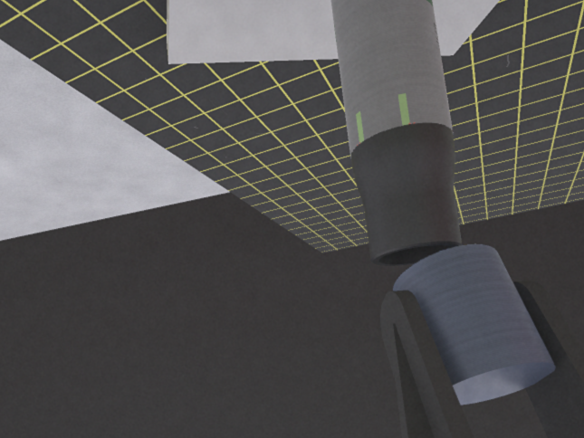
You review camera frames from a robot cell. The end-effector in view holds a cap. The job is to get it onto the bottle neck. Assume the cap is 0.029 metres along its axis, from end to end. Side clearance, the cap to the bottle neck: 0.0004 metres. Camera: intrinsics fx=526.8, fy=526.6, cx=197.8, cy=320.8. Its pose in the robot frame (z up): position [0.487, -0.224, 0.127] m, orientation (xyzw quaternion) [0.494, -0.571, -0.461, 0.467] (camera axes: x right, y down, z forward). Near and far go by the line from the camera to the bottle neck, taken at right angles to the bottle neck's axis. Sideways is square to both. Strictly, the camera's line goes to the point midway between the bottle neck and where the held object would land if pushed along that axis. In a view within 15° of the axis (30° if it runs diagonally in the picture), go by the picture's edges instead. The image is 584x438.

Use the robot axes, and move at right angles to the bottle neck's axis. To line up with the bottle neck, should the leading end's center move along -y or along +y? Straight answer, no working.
+y

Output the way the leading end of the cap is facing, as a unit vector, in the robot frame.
[-0.33, 0.10, -0.94]

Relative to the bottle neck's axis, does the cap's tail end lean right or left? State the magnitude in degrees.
Right, 12.3 deg

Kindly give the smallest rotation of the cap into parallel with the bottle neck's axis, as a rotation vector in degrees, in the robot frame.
[-6, -19, 0]

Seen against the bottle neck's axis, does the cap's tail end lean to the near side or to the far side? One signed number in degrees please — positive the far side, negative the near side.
-15.9

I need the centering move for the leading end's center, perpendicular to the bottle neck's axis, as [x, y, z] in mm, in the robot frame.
[-0.7, 5.7, 0.0]
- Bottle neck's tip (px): (415,255)
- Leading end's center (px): (443,273)
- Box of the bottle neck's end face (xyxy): [372, 243, 460, 265]
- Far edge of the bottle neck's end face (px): (417,263)
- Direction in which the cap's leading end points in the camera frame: [-0.15, -0.87, 0.46]
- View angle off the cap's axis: 64.9 deg
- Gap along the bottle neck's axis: 5.2 mm
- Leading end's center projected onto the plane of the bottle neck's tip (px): (440,252)
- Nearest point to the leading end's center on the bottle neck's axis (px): (418,276)
